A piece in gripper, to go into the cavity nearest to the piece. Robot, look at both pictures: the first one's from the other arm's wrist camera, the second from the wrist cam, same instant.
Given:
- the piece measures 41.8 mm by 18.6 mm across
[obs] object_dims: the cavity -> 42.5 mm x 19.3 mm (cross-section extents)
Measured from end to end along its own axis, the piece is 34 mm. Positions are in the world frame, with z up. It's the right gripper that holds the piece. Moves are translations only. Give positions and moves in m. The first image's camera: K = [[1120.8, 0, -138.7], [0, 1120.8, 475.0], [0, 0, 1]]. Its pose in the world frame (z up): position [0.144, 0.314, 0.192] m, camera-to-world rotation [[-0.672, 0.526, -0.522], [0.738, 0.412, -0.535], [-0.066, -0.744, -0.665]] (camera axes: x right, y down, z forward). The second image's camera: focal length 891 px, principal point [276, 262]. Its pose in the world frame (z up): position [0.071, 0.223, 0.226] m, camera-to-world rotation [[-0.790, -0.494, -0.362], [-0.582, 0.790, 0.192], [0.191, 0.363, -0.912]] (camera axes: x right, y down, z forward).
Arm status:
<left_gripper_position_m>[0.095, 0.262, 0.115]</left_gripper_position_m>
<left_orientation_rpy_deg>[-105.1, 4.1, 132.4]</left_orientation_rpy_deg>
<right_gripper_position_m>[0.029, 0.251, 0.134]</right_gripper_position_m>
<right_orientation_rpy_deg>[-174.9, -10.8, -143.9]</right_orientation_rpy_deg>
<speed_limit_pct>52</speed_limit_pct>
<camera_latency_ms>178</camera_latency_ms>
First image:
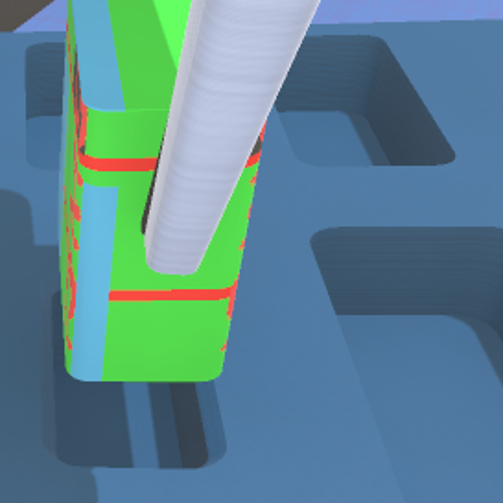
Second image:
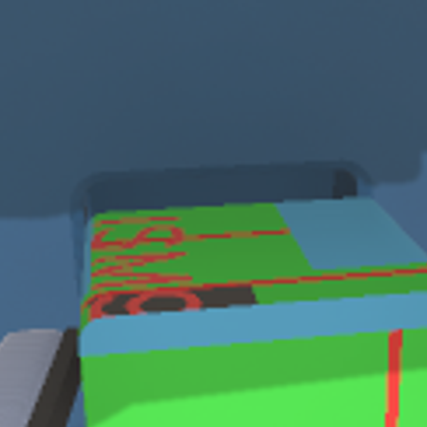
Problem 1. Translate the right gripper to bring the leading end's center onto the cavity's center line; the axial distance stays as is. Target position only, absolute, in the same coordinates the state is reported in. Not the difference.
[0.029, 0.251, 0.134]

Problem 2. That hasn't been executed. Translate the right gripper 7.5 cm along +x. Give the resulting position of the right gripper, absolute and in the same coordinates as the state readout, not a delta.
[0.104, 0.251, 0.134]
